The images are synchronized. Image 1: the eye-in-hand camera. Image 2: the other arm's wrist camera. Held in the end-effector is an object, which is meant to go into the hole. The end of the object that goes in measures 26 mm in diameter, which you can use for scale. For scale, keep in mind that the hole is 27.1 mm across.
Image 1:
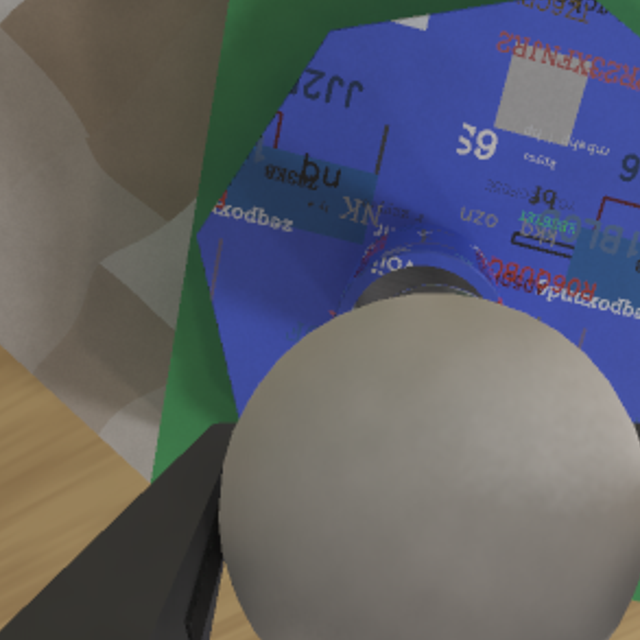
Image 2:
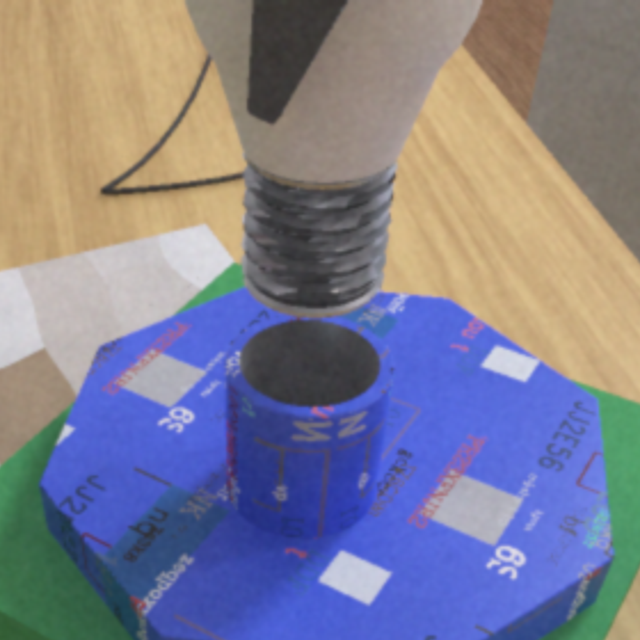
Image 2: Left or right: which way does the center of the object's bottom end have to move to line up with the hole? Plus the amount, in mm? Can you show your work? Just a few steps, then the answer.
Leading end at [311, 280], hole at [309, 361]
Gap along the axis ≈ 16.3 mm
Pushed straight in, it lands at [306, 352]
Its miss has a component of 3.3 px left
Scale that way ≈ 5.21 px/mm
Offset = 3.3 / 5.21 = 0.6 mm
=> right, 0.6 mm
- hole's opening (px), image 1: [421, 339]
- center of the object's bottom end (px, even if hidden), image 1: [434, 358]
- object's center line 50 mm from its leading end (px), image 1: [434, 487]
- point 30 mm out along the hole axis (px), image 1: [418, 392]
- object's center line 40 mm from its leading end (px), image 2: [327, 54]
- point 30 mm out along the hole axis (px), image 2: [319, 219]
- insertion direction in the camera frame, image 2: [0.02, 0.68, 0.73]
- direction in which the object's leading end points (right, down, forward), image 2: [0.02, 0.68, 0.73]
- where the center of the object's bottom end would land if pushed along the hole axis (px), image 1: [434, 333]
